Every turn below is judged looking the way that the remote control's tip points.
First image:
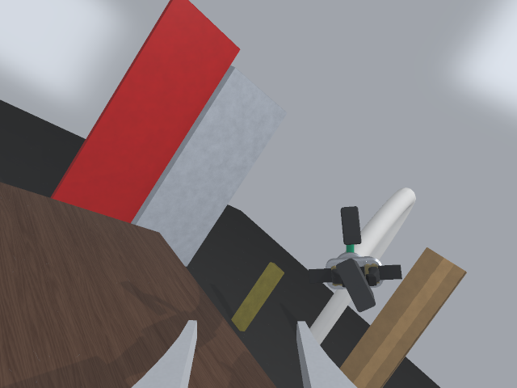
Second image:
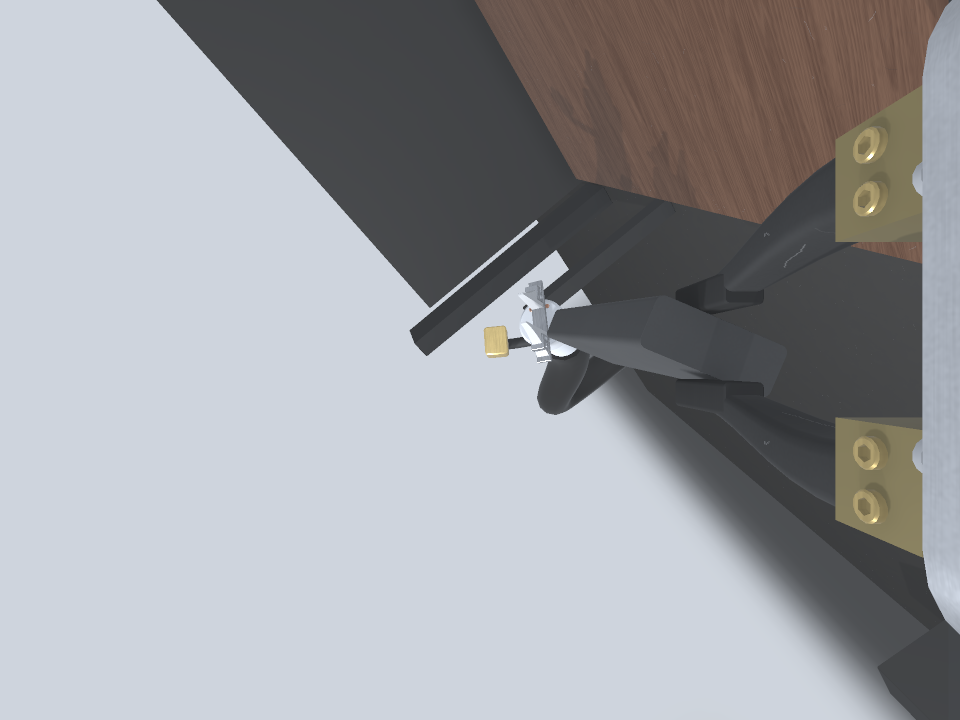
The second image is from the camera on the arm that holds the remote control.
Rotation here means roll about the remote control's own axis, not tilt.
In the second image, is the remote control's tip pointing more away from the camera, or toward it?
away
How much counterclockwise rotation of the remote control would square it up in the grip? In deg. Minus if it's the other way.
22
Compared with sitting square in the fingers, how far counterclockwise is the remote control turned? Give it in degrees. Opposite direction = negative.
-22
